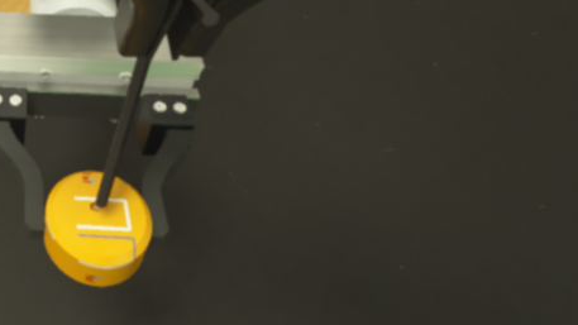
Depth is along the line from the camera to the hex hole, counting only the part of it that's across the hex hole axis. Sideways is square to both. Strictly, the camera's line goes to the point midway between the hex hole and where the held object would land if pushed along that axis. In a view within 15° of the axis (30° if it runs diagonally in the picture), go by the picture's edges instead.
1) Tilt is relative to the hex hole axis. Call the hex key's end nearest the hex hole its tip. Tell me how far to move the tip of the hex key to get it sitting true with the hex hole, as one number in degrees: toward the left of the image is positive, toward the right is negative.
-2°
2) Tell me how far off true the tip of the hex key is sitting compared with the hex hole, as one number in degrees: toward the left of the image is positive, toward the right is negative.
2°
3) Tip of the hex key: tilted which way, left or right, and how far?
2° to the left
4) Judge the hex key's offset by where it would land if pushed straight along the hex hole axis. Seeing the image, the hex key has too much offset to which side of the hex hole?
The right
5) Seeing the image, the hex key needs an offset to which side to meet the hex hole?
The left
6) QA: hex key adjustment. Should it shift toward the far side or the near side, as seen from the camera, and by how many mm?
Far side, 5 mm
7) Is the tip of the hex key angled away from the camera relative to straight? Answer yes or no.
no
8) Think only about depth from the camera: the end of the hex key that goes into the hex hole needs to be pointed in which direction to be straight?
Away from the camera
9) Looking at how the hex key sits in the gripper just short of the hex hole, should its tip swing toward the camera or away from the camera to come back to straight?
Its tip should swing 16° away from the camera.
